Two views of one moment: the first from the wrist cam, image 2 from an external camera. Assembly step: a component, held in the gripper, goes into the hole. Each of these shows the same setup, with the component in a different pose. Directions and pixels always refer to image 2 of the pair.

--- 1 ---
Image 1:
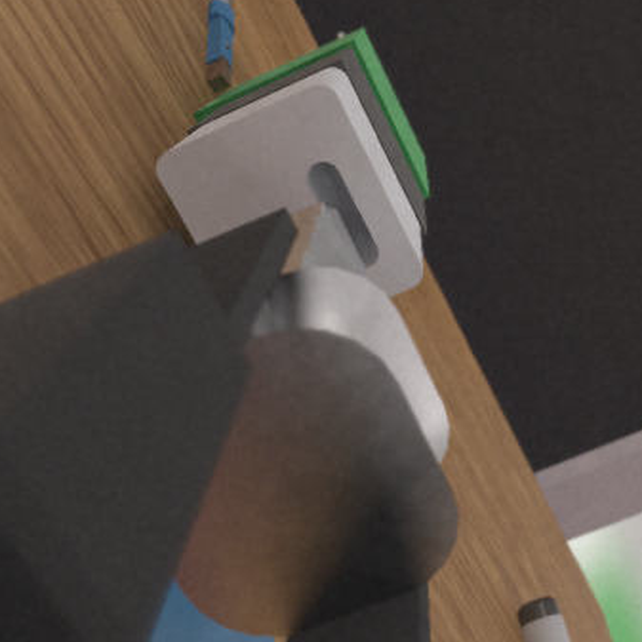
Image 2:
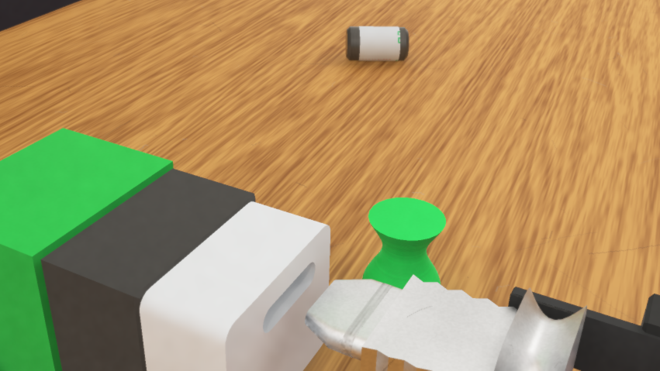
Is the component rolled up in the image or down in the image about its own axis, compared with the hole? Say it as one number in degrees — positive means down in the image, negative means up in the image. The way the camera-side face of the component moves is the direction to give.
-1
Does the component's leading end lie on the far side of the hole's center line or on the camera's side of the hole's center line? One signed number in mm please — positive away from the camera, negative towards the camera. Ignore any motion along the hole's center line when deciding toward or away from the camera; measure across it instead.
+3.0
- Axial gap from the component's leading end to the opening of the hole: 7.8 mm

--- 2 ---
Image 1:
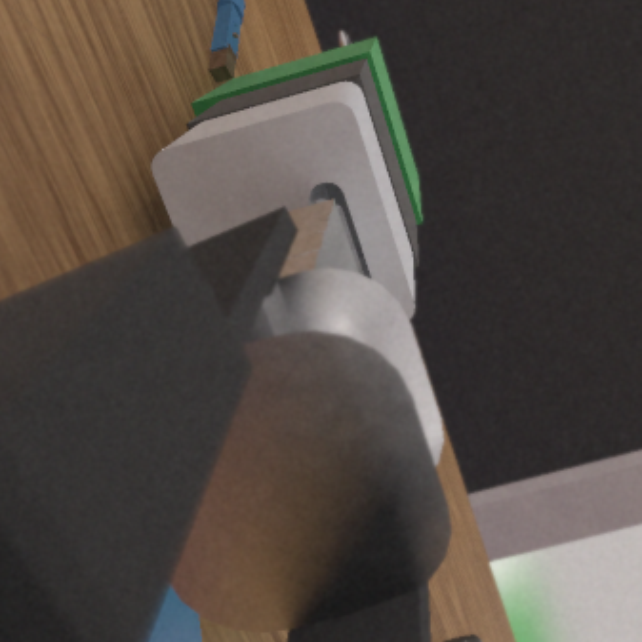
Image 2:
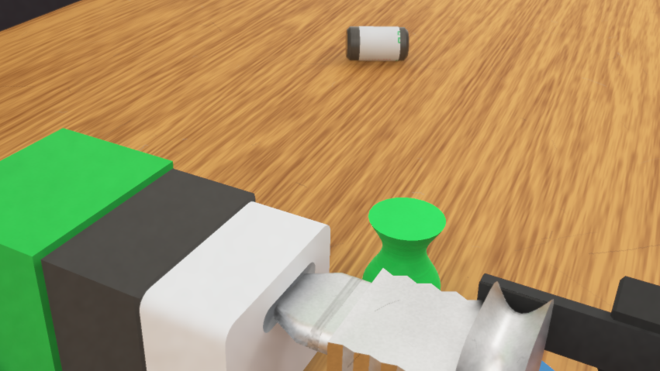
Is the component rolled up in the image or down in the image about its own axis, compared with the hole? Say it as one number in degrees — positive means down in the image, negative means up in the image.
0
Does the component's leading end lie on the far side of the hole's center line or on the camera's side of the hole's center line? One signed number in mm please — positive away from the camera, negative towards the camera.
-0.1
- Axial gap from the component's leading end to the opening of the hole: 0.2 mm
